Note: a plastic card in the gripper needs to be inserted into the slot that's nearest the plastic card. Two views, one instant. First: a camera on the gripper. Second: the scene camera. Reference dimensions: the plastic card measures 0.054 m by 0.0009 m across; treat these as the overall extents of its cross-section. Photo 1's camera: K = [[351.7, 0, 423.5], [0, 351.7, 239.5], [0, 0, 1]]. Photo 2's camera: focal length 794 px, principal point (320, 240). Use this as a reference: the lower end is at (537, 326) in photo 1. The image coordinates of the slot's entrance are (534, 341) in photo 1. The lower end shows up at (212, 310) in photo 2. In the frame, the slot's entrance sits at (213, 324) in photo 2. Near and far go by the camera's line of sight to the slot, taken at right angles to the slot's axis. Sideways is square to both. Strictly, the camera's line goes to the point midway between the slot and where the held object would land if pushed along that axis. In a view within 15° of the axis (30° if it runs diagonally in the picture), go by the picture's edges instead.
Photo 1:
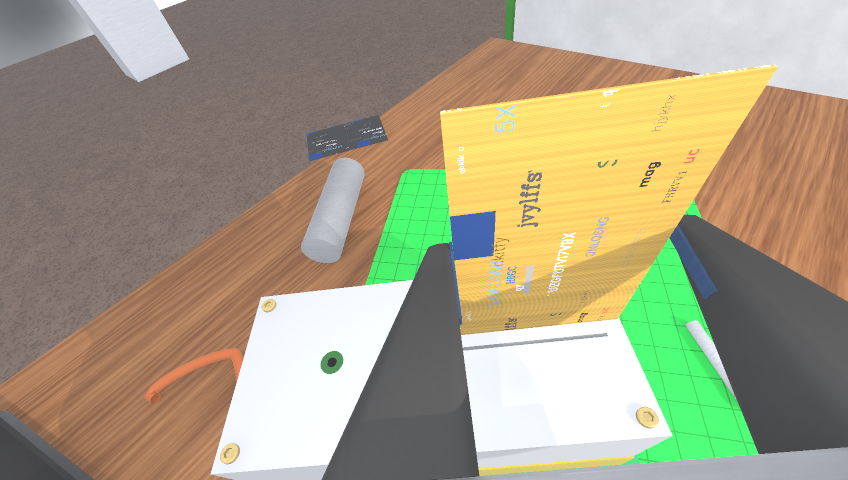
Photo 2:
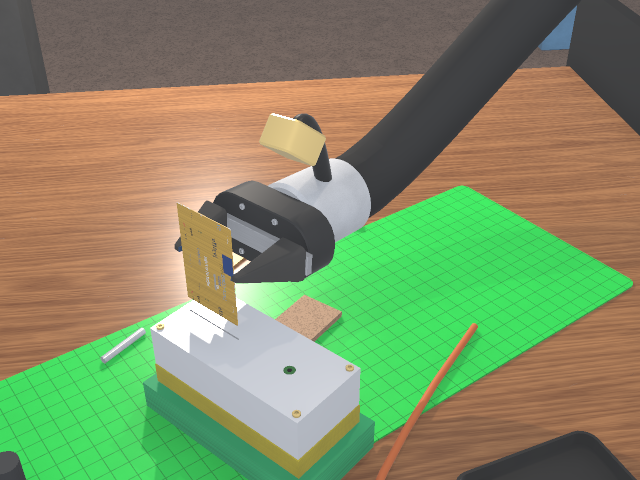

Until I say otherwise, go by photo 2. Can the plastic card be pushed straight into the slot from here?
Yes. It's lined up and straight, so guide it straight in.
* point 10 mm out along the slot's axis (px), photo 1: (537, 330)
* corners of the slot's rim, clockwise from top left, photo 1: (464, 347), (604, 333), (605, 336), (465, 350)
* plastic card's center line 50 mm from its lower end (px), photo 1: (563, 232)
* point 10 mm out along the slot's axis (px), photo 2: (212, 314)
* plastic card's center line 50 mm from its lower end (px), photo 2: (207, 257)
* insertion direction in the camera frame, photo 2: [0.00, 0.82, 0.57]
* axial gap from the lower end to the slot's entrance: 13.3 mm
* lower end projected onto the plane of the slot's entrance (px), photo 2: (213, 324)
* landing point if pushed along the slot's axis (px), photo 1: (533, 342)
